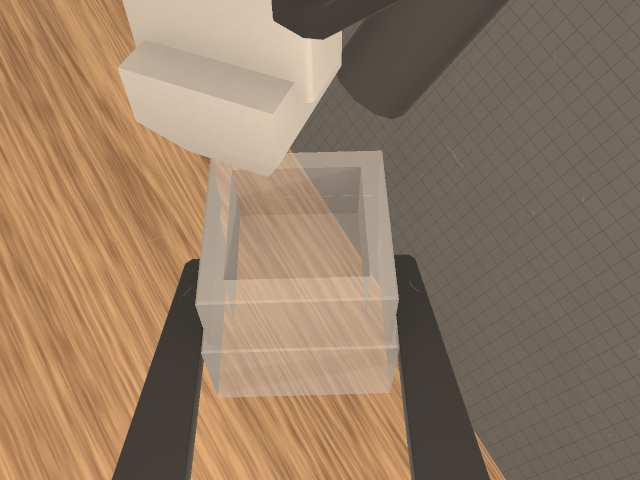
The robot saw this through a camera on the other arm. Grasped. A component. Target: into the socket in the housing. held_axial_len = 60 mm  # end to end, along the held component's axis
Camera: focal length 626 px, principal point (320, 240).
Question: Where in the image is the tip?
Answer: (248, 133)
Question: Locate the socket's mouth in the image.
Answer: (296, 219)
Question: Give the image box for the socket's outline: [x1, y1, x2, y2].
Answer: [223, 166, 370, 280]
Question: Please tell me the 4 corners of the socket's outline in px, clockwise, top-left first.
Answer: (231, 170), (360, 166), (370, 276), (223, 280)
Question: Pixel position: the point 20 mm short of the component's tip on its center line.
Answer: (232, 26)
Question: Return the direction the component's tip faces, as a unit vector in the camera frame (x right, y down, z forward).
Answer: [0.01, 0.58, 0.81]
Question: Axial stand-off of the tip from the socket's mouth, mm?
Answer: 22.1 mm
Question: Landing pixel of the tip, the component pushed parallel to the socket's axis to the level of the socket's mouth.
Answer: (260, 217)
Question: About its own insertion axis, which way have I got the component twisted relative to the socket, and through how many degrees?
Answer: Clockwise, through 25 degrees.
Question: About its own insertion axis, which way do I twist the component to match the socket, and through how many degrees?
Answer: Counterclockwise, through 25 degrees.
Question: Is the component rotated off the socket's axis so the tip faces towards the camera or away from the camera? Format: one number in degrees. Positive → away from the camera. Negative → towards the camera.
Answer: 0
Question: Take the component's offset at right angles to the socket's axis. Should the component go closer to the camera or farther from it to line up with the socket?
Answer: Closer
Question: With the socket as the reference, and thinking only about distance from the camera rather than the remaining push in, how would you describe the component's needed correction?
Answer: Closer to the camera
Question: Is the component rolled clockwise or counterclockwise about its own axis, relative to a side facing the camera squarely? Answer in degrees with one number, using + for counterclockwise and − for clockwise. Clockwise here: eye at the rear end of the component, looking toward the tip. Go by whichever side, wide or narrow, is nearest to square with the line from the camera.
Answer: -33
